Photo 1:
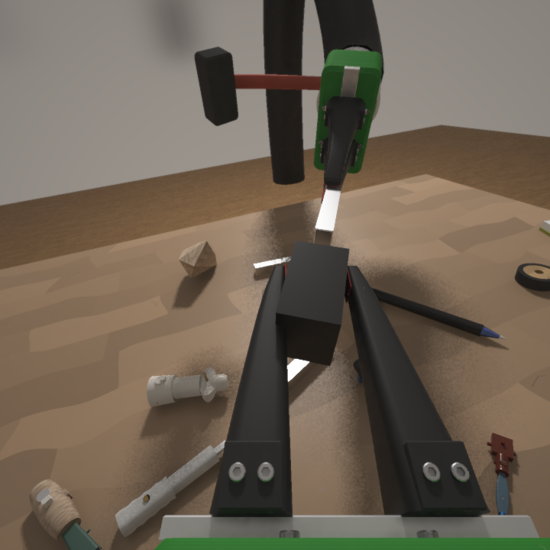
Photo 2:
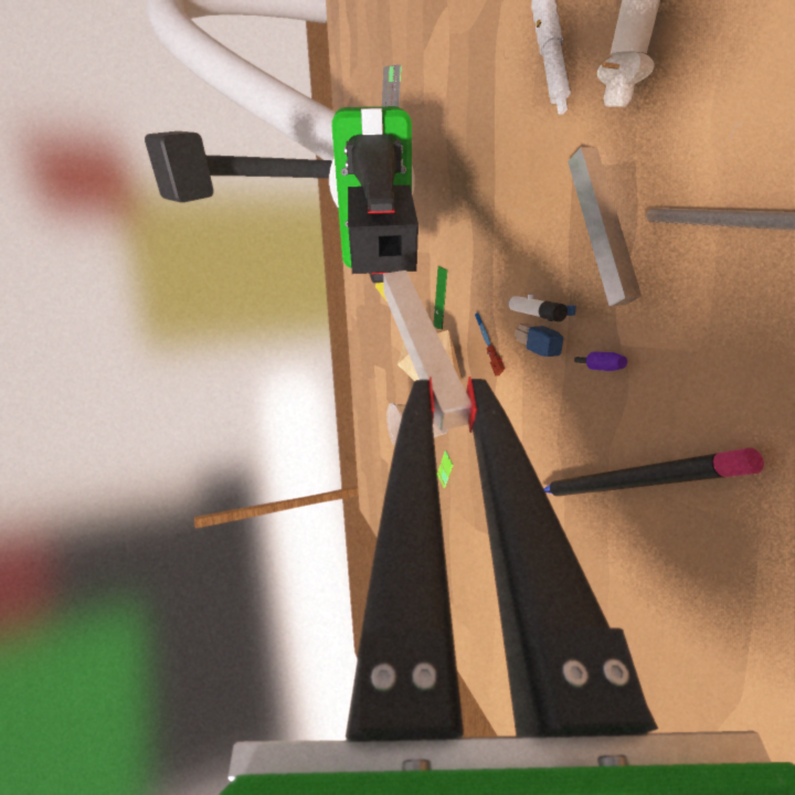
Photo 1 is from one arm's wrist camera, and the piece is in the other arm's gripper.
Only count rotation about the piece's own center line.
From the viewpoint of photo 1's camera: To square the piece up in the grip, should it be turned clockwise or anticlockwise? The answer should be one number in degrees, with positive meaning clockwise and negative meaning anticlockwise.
0

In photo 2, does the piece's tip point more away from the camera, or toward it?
Away
